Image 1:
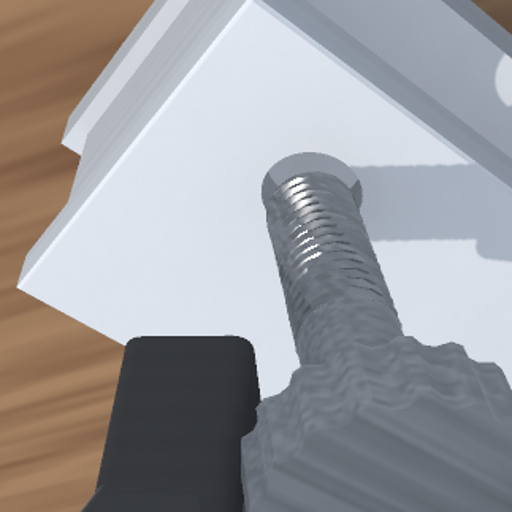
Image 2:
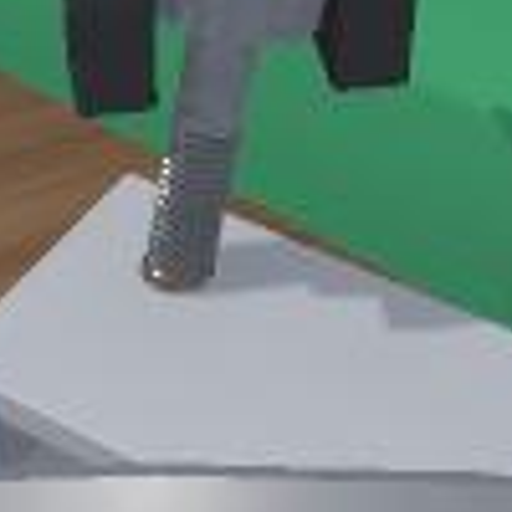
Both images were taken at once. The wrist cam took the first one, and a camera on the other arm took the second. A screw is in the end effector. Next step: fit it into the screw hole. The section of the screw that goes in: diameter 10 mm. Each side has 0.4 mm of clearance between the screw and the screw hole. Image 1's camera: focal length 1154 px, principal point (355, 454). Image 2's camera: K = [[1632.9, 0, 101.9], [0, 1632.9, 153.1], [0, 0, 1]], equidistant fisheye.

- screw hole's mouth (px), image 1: (311, 195)
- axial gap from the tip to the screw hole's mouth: 1.3 mm
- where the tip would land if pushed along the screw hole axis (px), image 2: (178, 273)
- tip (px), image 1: (311, 211)
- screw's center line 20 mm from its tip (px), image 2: (202, 146)
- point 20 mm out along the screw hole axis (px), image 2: (177, 161)
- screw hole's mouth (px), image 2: (177, 267)
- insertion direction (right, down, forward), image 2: [0.03, 0.77, 0.64]
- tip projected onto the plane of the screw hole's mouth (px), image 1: (311, 204)
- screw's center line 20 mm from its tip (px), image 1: (341, 314)
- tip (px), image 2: (178, 267)
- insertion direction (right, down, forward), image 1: [0.02, -0.76, 0.65]
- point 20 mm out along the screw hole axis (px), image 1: (303, 324)
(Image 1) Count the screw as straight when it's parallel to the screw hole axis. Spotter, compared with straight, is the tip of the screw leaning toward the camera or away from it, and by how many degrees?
Away from the camera, 10.2°
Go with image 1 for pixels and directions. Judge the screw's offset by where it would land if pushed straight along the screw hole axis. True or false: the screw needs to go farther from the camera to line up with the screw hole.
False
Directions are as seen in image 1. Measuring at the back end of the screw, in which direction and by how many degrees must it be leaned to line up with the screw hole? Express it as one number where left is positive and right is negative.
+10.1°
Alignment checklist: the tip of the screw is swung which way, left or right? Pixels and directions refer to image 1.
left
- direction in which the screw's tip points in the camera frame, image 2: [-0.14, 0.86, 0.49]
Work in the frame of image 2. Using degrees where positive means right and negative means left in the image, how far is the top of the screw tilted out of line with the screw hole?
9.7°
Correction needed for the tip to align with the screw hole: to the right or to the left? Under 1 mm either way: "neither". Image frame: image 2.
neither
